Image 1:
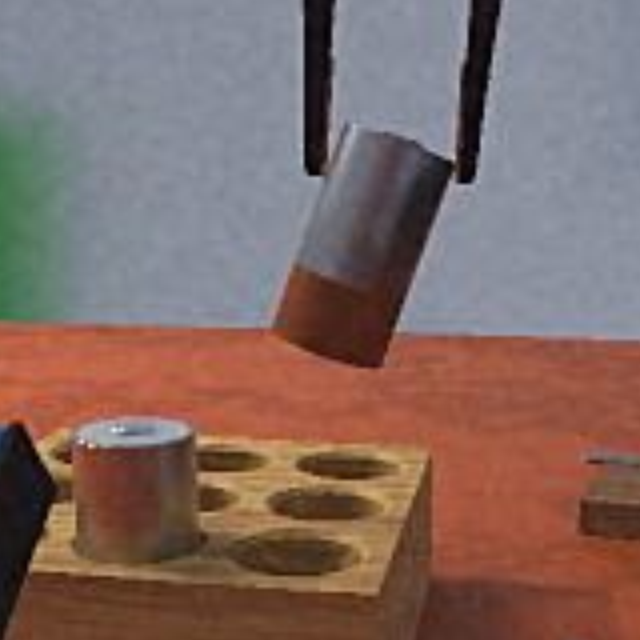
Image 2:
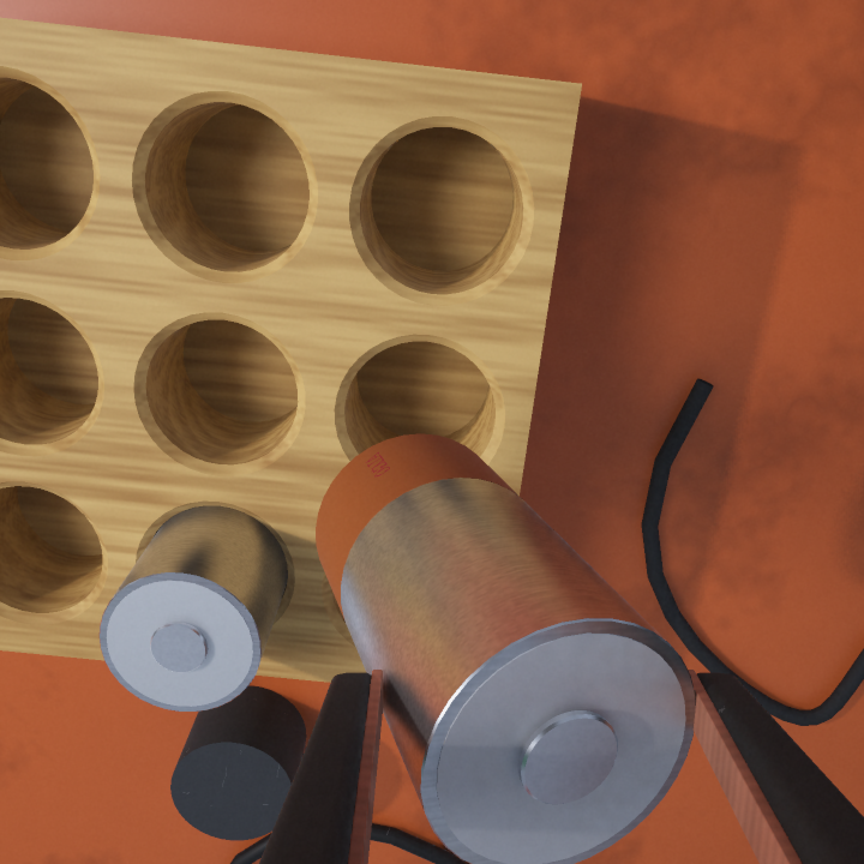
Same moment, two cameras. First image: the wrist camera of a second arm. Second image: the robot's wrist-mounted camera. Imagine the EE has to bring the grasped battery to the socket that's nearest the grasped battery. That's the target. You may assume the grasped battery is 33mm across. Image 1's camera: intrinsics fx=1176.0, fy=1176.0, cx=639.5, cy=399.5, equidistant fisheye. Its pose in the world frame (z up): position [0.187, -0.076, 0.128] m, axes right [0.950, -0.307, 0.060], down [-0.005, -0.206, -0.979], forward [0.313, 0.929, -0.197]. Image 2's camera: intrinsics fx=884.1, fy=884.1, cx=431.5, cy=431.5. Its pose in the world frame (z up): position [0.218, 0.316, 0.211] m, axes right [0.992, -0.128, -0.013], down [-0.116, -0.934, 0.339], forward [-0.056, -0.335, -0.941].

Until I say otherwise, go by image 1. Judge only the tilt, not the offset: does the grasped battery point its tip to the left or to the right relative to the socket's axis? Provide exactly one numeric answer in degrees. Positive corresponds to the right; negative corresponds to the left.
-18
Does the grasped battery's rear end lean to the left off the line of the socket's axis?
No
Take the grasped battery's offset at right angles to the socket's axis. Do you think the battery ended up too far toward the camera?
Yes
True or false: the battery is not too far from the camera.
True
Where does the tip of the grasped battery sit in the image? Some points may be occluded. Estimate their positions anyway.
x=326, y=348
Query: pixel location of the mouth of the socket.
x=328, y=502
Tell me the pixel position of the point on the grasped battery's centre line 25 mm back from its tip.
x=355, y=263
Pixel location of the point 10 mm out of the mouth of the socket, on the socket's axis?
x=327, y=469
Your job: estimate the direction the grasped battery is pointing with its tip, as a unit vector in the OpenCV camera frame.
[-0.36, 0.92, 0.12]
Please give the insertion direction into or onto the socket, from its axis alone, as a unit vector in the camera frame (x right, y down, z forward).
[-0.06, 0.98, 0.20]
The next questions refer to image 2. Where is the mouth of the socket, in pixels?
x=419, y=417
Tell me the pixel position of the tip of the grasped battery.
x=410, y=524
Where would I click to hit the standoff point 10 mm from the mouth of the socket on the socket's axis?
x=418, y=433
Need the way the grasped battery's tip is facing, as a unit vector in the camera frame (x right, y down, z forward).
[-0.30, -0.32, 0.90]
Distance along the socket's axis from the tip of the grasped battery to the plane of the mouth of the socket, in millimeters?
46.0 mm
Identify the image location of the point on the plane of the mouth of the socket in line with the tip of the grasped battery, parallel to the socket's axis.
x=418, y=433
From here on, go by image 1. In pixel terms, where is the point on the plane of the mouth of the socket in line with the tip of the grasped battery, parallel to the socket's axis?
x=326, y=505
